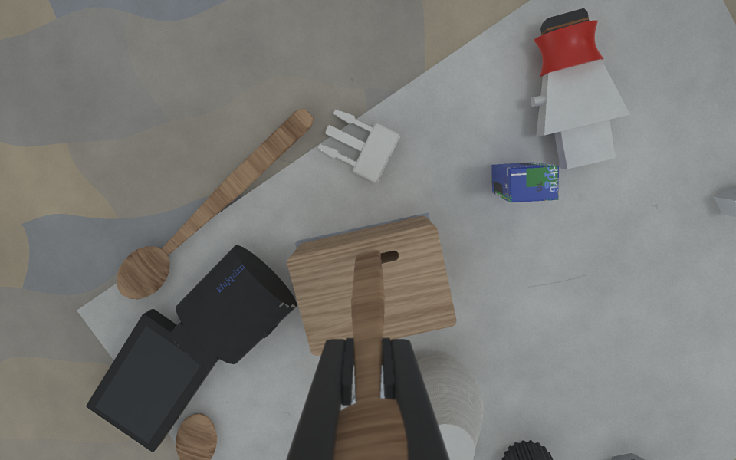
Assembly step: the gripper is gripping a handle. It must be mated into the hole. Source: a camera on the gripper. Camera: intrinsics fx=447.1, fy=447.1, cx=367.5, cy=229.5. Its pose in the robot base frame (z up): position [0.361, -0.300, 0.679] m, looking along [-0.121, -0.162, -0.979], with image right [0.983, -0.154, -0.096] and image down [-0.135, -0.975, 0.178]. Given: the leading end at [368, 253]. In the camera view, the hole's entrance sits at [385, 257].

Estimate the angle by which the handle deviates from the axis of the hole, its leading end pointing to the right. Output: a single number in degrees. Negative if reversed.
-0.3
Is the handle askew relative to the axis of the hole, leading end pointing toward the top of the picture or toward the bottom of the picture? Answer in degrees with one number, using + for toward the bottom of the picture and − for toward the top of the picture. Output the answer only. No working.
-3.6
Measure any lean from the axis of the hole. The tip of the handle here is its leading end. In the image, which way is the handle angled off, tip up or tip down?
Tip up
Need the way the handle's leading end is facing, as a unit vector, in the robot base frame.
[-0.09, 0.06, -0.99]
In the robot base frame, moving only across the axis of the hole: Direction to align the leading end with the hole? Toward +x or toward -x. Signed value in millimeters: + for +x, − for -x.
+8
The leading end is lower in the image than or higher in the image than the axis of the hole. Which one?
higher
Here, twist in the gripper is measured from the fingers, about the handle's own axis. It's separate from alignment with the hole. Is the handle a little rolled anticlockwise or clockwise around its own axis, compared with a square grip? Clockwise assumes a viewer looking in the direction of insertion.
anticlockwise
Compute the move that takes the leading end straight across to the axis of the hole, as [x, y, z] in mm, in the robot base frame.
[8.3, -4.3, -0.8]
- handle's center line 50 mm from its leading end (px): [368, 288]
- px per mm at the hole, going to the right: 2.0
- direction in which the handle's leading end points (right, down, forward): [0.00, -0.22, 0.98]
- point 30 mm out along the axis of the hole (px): [388, 272]
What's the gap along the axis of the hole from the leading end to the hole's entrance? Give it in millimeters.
Unclear when looking along the axis: roughly 0 to 24 mm. A look from the side would help.
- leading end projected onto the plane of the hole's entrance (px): [368, 251]
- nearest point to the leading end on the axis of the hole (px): [385, 259]
